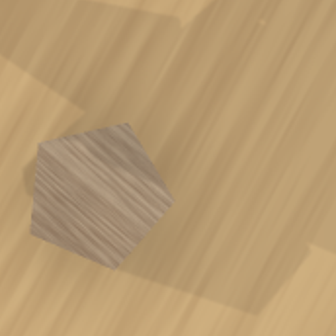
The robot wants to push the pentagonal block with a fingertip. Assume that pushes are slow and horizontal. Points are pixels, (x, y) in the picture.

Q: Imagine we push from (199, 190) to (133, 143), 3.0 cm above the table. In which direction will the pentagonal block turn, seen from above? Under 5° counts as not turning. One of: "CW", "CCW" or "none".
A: CCW
